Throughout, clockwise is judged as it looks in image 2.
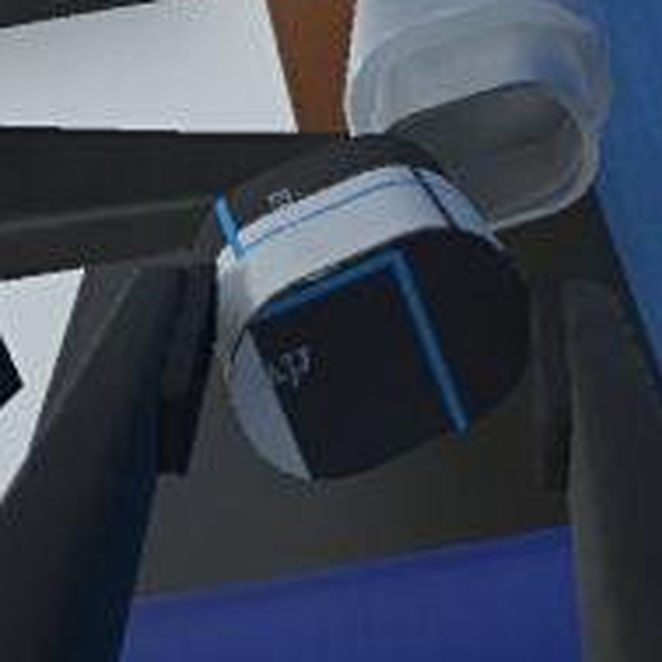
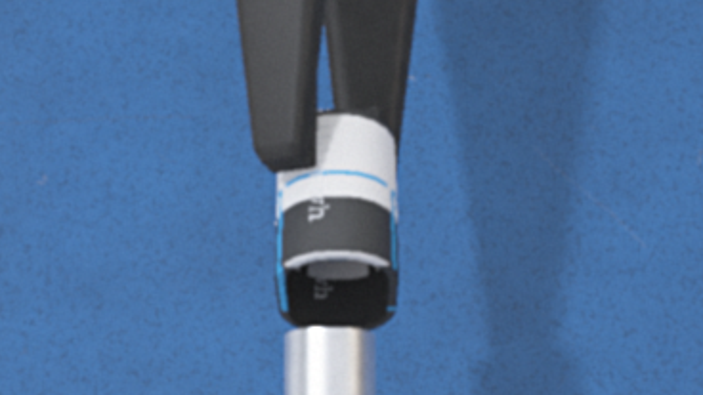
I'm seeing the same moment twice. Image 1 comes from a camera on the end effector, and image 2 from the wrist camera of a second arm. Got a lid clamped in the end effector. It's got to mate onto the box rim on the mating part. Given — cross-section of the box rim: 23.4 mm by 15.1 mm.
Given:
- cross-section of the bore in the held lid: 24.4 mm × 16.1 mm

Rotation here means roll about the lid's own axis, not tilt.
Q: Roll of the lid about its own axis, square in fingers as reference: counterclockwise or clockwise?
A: Clockwise

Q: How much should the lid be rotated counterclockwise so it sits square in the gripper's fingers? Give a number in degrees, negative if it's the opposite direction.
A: 21.8
